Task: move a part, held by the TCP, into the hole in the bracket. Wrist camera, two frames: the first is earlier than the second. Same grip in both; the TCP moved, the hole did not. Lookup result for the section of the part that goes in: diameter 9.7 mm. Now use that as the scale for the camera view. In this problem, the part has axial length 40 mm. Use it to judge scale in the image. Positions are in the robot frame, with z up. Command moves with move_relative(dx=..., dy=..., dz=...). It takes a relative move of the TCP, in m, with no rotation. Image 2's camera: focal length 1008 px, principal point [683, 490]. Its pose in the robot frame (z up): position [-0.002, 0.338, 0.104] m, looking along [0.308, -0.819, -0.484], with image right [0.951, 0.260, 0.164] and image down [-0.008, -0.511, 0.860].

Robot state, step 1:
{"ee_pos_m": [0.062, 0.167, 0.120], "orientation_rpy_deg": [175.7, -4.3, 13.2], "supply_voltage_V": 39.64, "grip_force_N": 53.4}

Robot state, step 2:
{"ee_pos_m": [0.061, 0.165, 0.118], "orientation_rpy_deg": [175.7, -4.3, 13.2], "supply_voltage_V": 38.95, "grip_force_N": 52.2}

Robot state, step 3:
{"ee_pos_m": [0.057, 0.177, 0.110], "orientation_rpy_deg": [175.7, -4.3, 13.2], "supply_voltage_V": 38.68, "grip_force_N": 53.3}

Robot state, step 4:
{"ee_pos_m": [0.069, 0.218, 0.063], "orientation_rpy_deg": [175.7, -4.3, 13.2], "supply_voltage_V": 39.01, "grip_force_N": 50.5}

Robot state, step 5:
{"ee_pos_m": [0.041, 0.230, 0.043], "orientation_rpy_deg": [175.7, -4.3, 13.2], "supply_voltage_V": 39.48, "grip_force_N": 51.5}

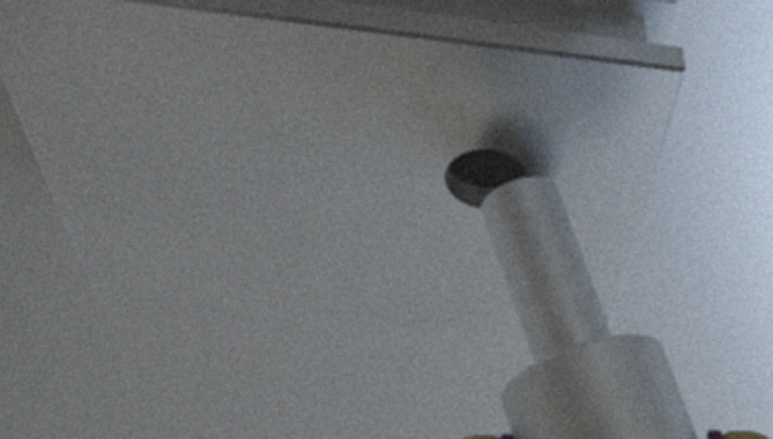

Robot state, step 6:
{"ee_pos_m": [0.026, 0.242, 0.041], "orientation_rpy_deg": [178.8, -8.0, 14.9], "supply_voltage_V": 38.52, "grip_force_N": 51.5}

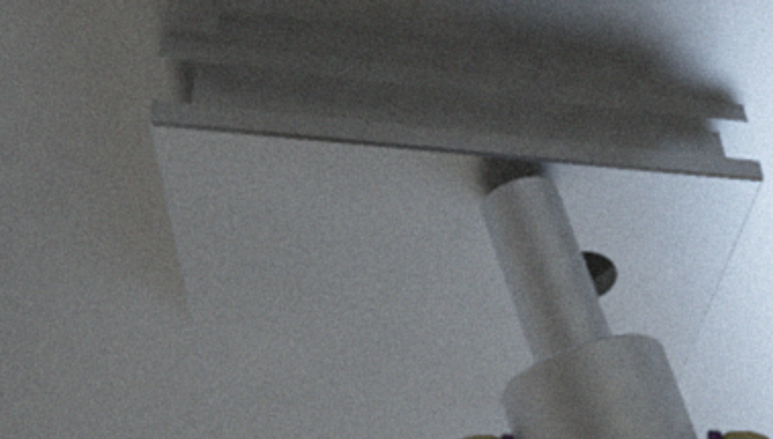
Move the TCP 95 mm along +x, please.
move_relative(dx=0.095, dy=0.000, dz=0.000)

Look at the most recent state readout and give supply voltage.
38.52 V

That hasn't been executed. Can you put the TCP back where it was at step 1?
move_relative(dx=0.036, dy=-0.075, dz=0.079)
